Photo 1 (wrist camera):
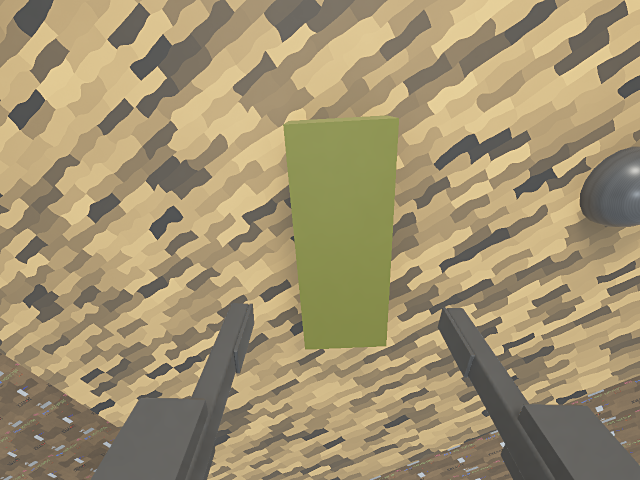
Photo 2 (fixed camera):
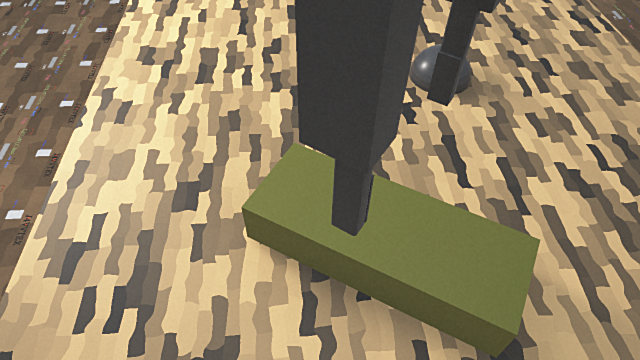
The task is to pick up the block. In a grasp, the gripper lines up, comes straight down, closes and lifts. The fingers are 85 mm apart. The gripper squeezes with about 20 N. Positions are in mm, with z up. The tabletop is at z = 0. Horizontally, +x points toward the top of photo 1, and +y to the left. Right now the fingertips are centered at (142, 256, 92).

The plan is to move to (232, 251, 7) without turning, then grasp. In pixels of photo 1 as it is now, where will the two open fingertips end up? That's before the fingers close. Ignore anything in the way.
(277, 96) and (421, 101)

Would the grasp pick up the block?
No

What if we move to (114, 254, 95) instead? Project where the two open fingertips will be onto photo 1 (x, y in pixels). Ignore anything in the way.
(262, 363) and (437, 366)

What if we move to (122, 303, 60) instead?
(186, 305) and (333, 308)
